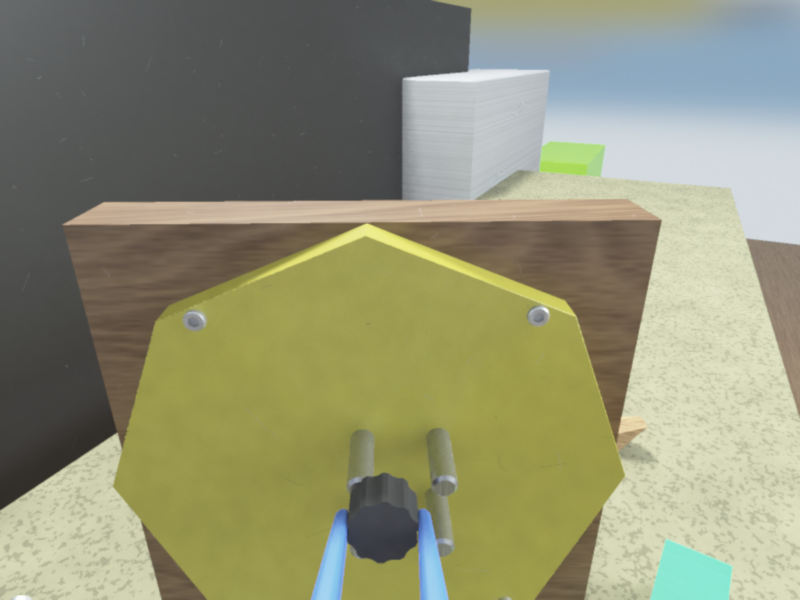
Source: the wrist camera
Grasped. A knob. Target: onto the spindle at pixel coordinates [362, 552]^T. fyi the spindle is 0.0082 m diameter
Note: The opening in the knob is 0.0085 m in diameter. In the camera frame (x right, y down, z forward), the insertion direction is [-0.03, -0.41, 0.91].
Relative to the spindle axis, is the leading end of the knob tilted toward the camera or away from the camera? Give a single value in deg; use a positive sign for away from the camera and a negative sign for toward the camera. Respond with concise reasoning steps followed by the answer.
Leading end at (383, 502)
10 mm back along its center line: (382, 525)
If it were straight, that would be at (383, 528)
The difference has a component of 3.5 px toward the camera
At about 2.65 px/mm, that's 3.5 / 2.65 = 1.3 mm
Its rear end leans asin(1.3 / 10) = 7° that way, so its leading end points away from the camera
Answer: 7
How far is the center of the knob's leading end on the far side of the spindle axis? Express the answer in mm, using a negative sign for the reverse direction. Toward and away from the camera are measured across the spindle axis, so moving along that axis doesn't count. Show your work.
Leading end at (383, 502), spindle at (362, 552)
Gap along the axis ≈ 4.0 mm
Pushed straight on, it lands at (383, 492)
Its miss has a component of 59.8 px toward the camera
Scale that way ≈ 2.38 px/mm
Offset = 59.8 / 2.38 = 25.1 mm
Answer: -25.1
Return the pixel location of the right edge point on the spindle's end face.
(371, 552)
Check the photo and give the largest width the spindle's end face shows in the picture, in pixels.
19 px
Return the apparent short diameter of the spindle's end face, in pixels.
14 px
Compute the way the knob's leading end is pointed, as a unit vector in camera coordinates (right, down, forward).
[-0.02, -0.29, 0.96]
